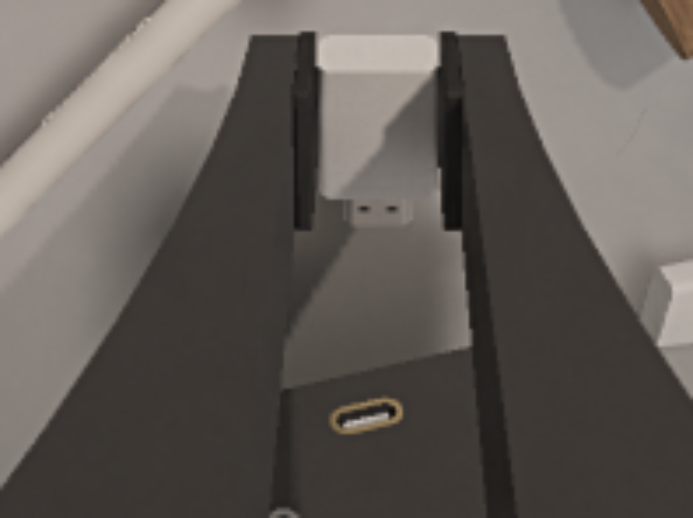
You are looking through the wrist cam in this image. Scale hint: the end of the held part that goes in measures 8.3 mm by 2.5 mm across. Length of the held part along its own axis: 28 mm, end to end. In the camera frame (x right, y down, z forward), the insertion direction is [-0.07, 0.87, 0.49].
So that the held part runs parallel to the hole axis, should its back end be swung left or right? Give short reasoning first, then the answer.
Leading end at [378, 219]
20 mm back along its center line: [378, 105]
If it were straight, that would be at [389, 91]
The difference has a component of 9.7 px left
At about 8.37 px/mm, that's 9.7 / 8.37 = 1.2 mm
Its back end leans asin(1.2 / 20) = 3° that way, so its leading end points right
Answer: right

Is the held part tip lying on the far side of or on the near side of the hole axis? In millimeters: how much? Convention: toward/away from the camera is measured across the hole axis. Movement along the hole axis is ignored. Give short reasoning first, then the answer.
Leading end at [378, 219], hole at [366, 416]
Gap along the axis ≈ 39.7 mm
Pushed straight in, it lands at [359, 437]
Its miss has a component of 22.3 px to the near side
Scale that way ≈ 5.6 px/mm
Offset = 22.3 / 5.6 = 4.0 mm
Answer: near side, 4.0 mm

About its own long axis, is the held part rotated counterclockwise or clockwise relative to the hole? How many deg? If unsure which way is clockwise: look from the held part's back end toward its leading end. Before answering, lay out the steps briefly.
Across its leading end, its midline runs from [345, 219] to [410, 219]
Matched to the hole, that would run from [347, 227] to [408, 210]
So it's rolled about 20° clockwise
Answer: clockwise, 20 deg

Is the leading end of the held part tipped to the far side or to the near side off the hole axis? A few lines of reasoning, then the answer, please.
Leading end at [378, 219]
20 mm back along its center line: [378, 105]
If it were straight, that would be at [389, 91]
The difference has a component of 13.6 px to the near side
At about 5.01 px/mm, that's 13.6 / 5.01 = 2.7 mm
Its back end leans asin(2.7 / 20) = 8° that way, so its leading end points to the far side
Answer: far side

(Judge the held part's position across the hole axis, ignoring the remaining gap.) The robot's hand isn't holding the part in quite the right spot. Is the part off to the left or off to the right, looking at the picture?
It's off to the left.

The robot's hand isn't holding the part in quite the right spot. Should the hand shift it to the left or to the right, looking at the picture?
It should shift it to the right.

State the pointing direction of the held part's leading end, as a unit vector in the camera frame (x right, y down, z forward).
[0.00, 0.80, 0.60]

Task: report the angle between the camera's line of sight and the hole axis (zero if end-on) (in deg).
42 deg
